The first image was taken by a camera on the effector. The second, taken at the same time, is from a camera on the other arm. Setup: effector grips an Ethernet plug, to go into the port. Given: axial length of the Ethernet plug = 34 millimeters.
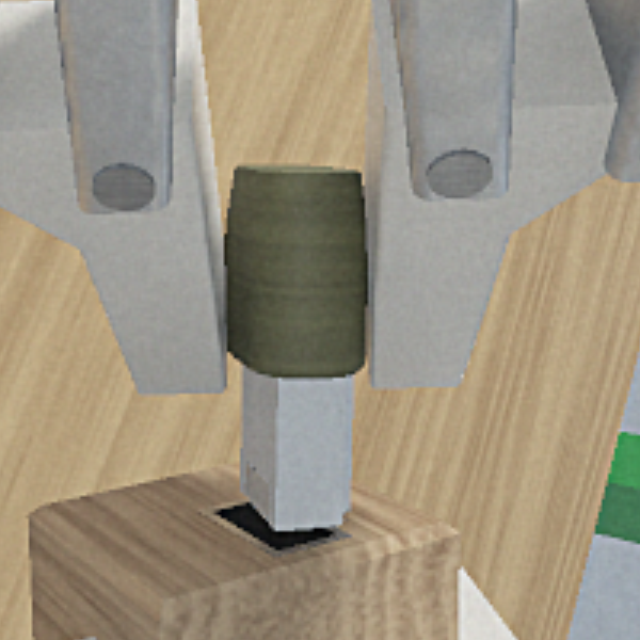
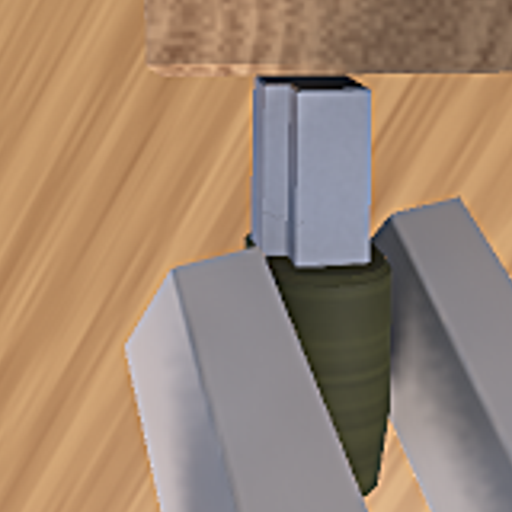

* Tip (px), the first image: [288, 509]
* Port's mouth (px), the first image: [272, 523]
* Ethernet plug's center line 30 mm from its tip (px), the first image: [295, 205]
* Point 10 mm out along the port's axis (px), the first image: [271, 425]
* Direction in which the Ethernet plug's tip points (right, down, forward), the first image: [-0.01, 0.99, 0.10]
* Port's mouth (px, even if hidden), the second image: [330, 58]
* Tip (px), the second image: [318, 78]
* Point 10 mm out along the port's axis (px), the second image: [333, 168]
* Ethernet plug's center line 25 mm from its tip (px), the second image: [314, 358]
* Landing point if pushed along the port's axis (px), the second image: [317, 60]
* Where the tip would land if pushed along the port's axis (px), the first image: [288, 524]
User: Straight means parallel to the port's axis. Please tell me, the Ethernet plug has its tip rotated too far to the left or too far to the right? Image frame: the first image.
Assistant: Too far to the left.
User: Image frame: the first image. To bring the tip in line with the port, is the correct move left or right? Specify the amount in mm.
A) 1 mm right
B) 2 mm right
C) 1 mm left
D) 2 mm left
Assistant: D
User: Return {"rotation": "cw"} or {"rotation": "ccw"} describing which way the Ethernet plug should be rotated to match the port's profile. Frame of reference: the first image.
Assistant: {"rotation": "ccw"}
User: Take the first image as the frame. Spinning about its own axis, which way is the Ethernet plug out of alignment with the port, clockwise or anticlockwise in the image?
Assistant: It's out clockwise.
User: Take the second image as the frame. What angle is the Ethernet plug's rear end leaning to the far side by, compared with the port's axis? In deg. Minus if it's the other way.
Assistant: 0
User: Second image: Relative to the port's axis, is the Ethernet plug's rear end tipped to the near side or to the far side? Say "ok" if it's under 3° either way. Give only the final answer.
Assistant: ok
